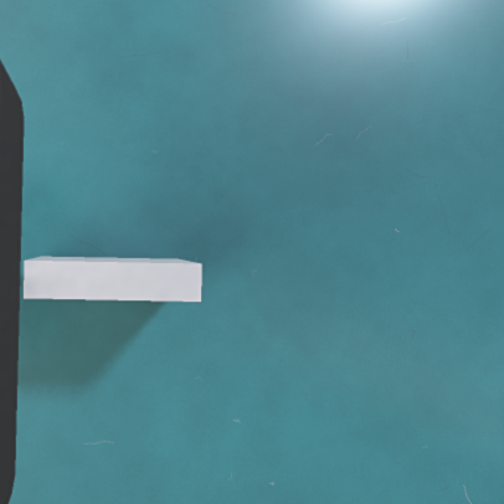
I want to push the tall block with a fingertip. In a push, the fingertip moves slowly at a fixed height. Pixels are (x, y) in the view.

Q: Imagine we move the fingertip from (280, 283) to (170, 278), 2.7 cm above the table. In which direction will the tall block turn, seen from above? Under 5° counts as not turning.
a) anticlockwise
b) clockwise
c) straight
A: c
